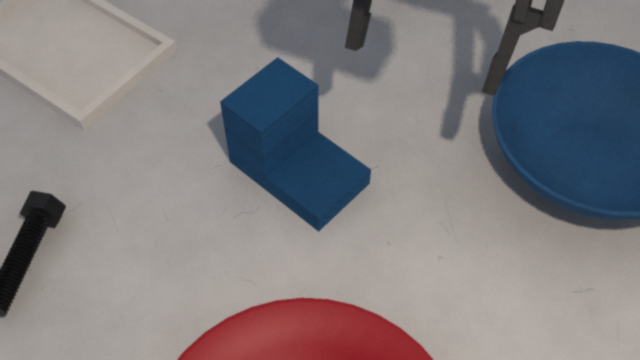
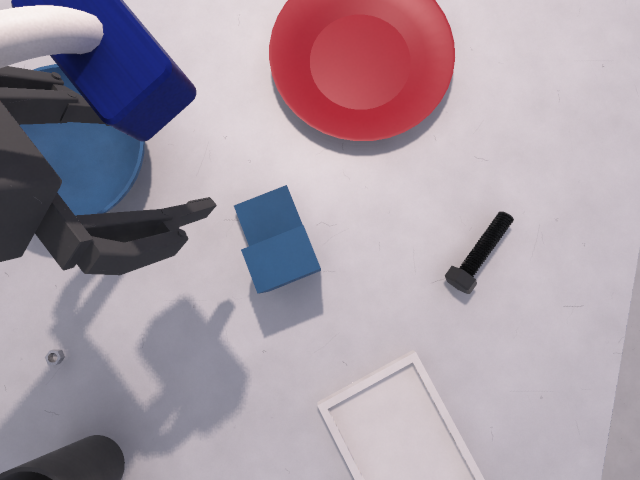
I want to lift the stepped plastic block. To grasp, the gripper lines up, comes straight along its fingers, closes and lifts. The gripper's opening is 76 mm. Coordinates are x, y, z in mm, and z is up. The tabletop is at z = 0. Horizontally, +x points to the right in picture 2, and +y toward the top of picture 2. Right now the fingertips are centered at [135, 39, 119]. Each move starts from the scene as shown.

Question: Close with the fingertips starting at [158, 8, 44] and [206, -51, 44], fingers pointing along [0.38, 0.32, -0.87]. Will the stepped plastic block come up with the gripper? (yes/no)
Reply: yes

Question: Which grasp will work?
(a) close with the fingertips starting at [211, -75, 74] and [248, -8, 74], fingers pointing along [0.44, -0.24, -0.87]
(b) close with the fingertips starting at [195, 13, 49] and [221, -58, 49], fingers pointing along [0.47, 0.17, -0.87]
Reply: (b)

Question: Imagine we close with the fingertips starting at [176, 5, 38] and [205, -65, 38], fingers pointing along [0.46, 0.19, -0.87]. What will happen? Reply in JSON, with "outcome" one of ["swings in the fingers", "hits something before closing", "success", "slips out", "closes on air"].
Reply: {"outcome": "success"}

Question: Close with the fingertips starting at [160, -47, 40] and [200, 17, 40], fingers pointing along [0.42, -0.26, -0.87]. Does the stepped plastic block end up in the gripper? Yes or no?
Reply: No

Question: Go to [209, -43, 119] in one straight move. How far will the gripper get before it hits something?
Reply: All the way

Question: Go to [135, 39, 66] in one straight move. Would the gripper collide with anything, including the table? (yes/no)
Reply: no

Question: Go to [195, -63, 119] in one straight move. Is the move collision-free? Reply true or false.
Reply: true

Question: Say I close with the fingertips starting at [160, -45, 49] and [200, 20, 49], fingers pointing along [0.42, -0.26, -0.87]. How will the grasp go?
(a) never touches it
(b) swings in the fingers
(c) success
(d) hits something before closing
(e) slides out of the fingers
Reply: e

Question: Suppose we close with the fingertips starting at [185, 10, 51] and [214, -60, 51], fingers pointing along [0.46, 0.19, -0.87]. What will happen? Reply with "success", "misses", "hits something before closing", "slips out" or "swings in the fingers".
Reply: success

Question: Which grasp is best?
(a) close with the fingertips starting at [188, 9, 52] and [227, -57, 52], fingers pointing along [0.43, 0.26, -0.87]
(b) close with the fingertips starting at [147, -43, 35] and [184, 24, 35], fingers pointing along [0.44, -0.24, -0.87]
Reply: (a)
